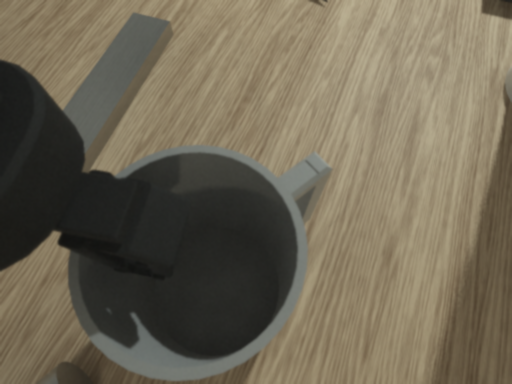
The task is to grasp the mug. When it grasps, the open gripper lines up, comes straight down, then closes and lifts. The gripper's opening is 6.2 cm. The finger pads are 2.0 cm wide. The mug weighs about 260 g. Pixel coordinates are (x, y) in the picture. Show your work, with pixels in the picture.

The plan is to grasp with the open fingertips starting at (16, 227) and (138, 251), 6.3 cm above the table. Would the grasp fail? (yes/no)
Way in: clear.
The fingers overlap it by 3.8 cm from their tips.
Width at the pads: 0.4 cm
Once gripped, the pads press on it about 10° from head-on.
Weight: about 260 g
Center of mass: (218, 267), 4.4 cm horizontally from the middle of where it's gripped
The pads can hold that.
Answer: no
